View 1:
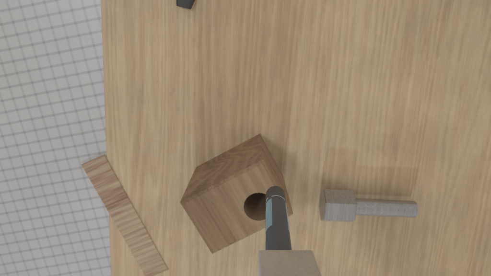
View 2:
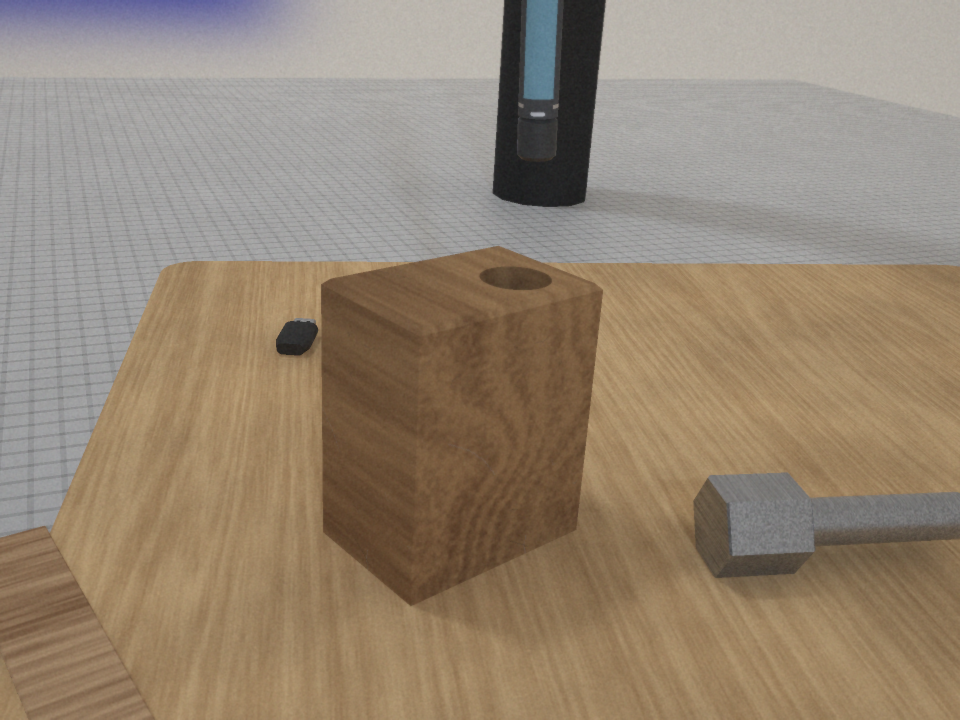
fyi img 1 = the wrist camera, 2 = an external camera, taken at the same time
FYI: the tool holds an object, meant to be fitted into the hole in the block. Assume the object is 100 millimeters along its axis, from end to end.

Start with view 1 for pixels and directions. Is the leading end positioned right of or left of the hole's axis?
right
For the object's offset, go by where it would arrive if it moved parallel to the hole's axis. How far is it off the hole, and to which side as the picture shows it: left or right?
9.3 mm to the right
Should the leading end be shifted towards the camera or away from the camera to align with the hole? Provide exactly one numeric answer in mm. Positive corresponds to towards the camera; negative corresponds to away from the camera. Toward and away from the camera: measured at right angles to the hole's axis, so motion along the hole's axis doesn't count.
-16.0
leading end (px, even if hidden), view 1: (275, 194)
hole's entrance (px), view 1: (258, 206)
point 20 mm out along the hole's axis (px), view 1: (259, 223)
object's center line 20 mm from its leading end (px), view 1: (276, 212)
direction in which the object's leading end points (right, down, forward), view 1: [0.06, -0.25, 0.97]
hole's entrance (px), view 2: (515, 277)
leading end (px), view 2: (536, 158)
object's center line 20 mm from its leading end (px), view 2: (539, 70)
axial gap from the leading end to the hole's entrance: 23.8 mm
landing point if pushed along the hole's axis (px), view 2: (528, 254)
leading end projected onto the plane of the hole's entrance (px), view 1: (272, 177)
